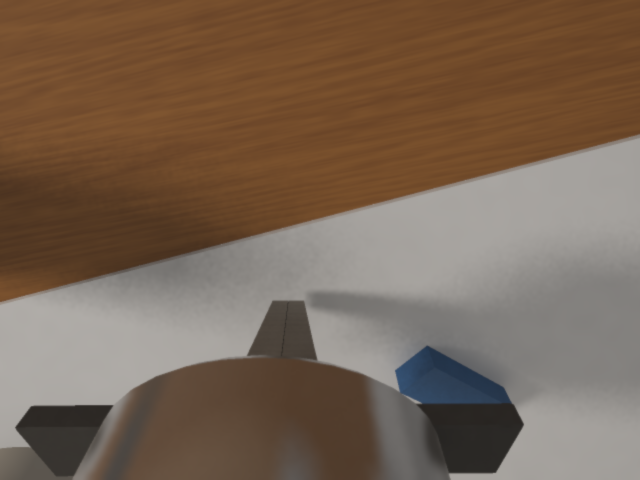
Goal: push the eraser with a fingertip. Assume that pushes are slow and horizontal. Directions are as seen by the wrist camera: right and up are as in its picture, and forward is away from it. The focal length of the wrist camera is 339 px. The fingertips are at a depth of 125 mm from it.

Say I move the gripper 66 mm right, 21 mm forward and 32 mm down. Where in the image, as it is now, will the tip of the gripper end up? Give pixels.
(446, 372)

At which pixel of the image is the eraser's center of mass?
(454, 389)

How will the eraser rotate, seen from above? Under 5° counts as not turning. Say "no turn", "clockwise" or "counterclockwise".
clockwise
